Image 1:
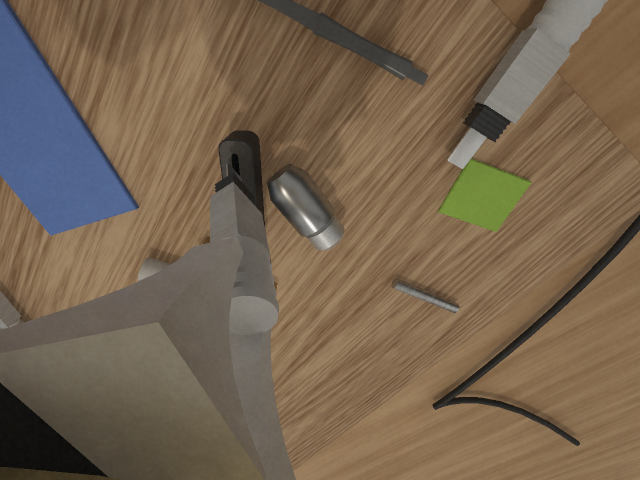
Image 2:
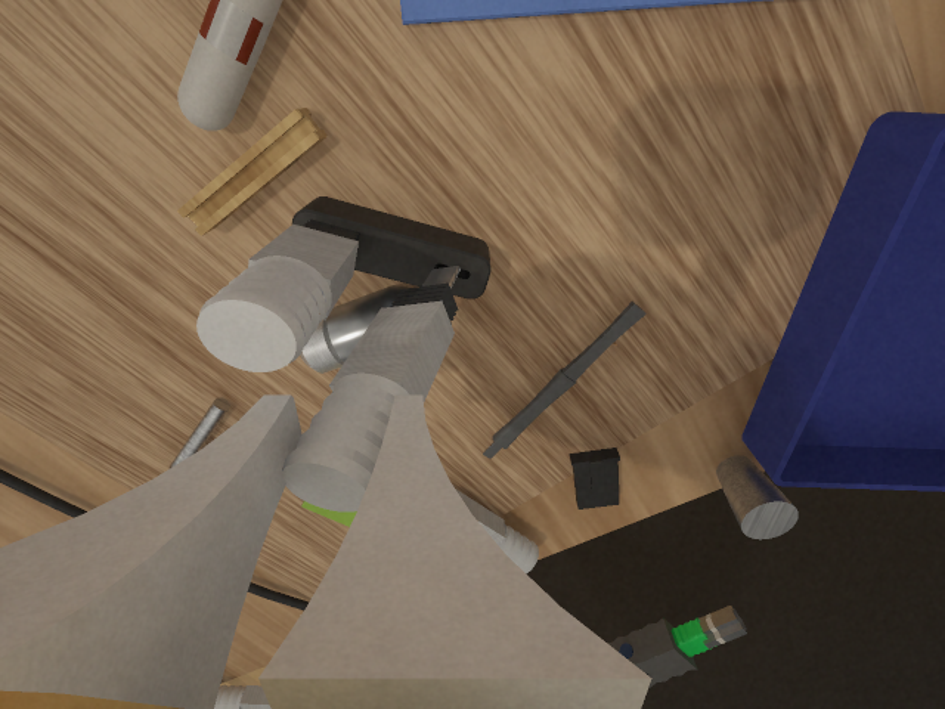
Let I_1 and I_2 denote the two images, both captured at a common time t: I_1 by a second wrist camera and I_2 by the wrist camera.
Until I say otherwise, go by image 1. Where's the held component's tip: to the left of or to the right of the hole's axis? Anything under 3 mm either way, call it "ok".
ok

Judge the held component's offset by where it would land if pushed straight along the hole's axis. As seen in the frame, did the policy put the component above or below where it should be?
Below

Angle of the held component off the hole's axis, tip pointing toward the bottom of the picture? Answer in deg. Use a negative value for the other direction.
-11

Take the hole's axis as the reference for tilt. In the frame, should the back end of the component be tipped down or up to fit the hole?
up

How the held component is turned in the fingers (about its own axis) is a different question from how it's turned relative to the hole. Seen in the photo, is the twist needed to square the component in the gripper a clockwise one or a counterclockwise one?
It's a clockwise twist.

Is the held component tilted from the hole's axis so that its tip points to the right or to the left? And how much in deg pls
Left, 14°

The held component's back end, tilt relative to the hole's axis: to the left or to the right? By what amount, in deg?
Right, 14°

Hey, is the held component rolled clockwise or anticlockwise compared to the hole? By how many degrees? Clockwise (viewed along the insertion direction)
Anticlockwise, 31°

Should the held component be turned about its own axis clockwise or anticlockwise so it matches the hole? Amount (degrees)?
Clockwise, 31°
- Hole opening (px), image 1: (235, 166)
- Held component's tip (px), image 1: (233, 171)
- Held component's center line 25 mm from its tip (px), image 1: (237, 204)
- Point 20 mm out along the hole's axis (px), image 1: (223, 182)
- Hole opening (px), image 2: (452, 271)
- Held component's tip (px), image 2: (446, 269)
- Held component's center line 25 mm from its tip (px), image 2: (418, 319)
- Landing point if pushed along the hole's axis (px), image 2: (446, 267)
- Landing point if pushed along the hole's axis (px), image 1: (234, 170)

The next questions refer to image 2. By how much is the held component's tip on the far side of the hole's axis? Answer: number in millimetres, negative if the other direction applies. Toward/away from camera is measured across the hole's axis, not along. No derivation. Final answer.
-1

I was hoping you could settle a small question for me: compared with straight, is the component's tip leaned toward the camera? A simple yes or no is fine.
Yes
